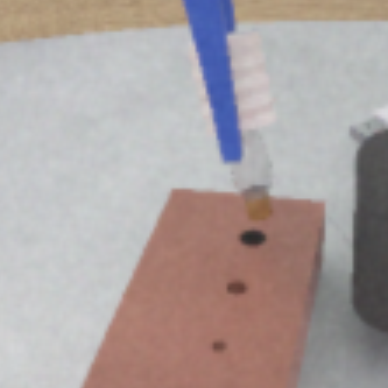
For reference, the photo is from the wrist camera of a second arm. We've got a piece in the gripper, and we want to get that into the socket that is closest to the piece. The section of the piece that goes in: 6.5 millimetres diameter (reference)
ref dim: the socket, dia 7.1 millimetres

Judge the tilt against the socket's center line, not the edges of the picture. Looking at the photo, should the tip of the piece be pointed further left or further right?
It should be pointed further left.
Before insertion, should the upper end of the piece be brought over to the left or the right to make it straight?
right
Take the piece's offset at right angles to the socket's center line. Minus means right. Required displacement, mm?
2.2 mm
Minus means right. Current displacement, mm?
-2.2 mm
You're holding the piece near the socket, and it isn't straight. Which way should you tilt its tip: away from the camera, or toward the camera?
away
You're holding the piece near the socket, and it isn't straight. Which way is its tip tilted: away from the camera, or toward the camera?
toward
